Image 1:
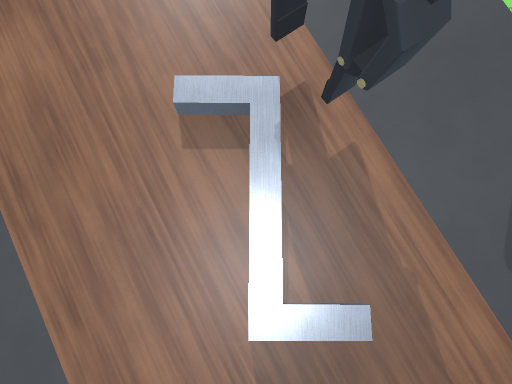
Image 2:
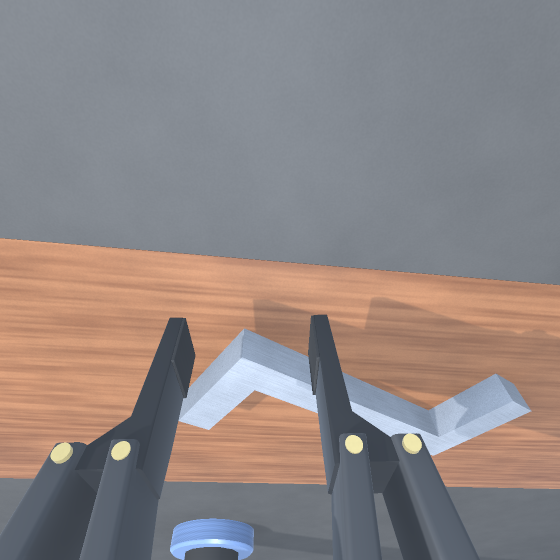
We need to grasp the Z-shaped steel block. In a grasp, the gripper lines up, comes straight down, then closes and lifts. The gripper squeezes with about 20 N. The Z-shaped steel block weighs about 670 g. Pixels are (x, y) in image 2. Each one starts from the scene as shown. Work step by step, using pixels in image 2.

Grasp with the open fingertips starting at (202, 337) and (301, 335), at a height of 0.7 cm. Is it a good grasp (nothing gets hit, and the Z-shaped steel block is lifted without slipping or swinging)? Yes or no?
Way in: clear.
The fingers overlap it by 1.1 cm from their tips.
They meet a corner or a slope.
That's too steep for friction to hold.
Answer: No

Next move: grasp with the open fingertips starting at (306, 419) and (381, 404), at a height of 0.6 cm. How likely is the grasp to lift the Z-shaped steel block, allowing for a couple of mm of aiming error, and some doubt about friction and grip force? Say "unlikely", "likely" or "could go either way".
Way in: a finger hits the Z-shaped steel block at (389, 430).
Answer: unlikely

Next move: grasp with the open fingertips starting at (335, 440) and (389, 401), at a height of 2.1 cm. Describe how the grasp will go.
Way in: clear.
Between the pads: nothing. They close 0.4 cm short of it.
Answer: The fingers miss it, and close on air.

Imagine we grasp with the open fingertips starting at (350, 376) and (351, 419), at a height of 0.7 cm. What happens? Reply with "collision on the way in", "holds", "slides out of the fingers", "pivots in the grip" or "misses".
Way in: a finger hits the Z-shaped steel block at (332, 393).
Answer: collision on the way in

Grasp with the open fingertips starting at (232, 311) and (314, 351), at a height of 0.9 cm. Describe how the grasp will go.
Way in: clear.
Between the pads: nothing. They close 0.2 cm to the side of it.
Answer: The fingers miss it, and close on air.

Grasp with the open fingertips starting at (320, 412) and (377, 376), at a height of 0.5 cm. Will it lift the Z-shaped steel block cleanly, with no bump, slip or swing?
Way in: clear.
The fingers overlap it by 1.3 cm from their tips.
Width at the pads: 1.9 cm
Once gripped, the pads press on it head-on.
Weight: about 670 g
Center of mass: (353, 401), 0.2 cm horizontally from the middle of where it's gripped
The pads can hold that.
Answer: Yes.
